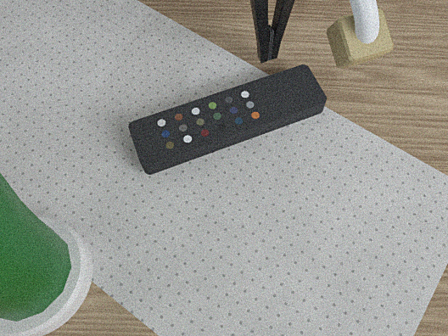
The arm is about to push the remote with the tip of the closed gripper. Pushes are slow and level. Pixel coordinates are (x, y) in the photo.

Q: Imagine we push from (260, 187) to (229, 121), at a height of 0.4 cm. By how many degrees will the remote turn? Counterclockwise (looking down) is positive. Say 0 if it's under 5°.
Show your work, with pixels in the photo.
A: In the photo, it goes mostly up.
The center of mass is at (229, 117).
The push's line passes through the center of mass.
Pushing up, through the center of mass, slides it with almost no turn.
Answer: 0
